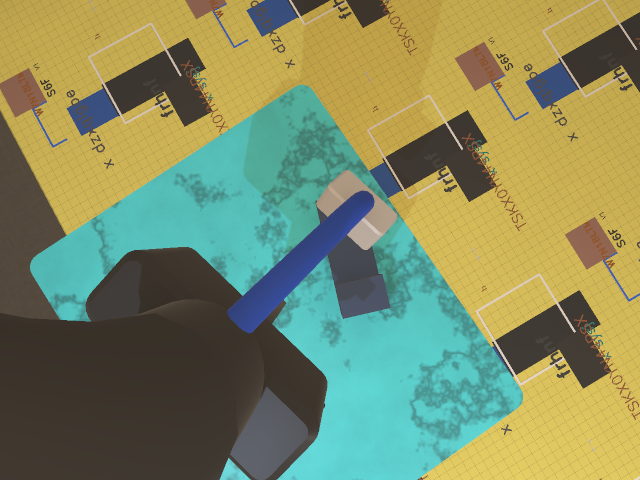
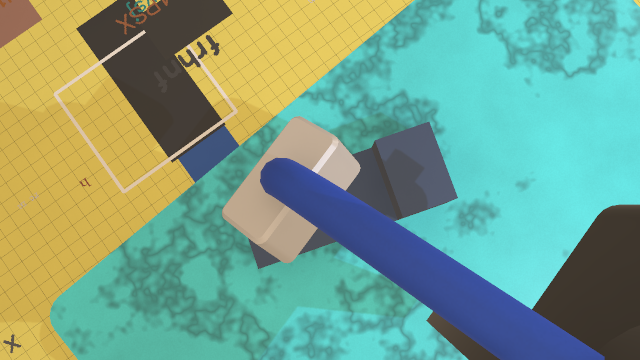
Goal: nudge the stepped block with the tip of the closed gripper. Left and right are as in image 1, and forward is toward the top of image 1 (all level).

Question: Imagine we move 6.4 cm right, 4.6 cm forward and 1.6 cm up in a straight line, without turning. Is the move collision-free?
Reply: Yes.
